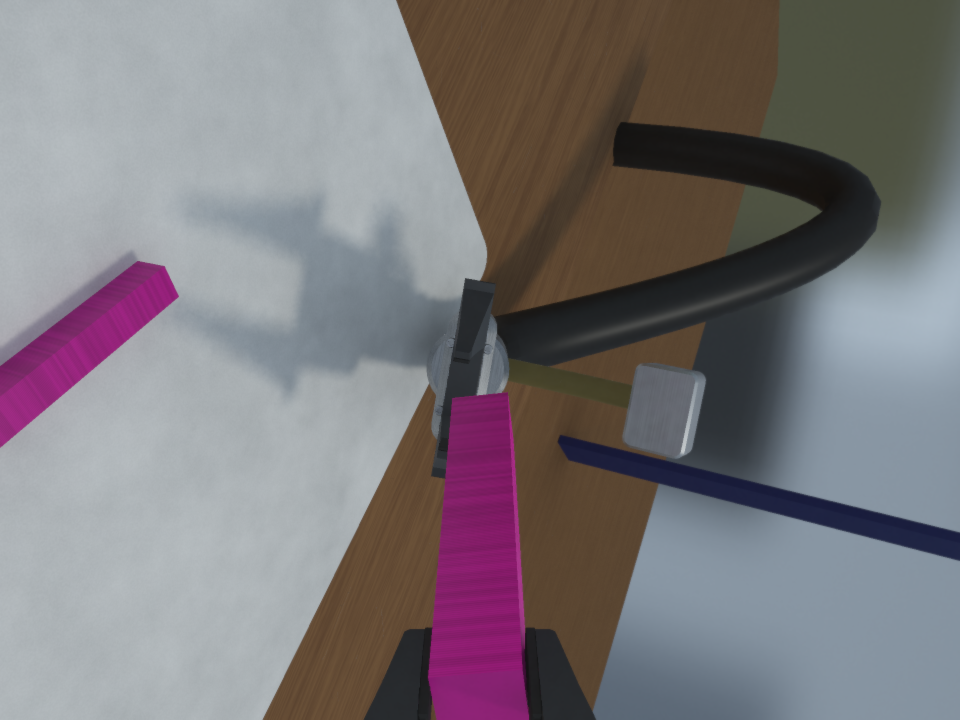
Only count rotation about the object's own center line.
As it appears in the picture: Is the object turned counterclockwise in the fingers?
yes
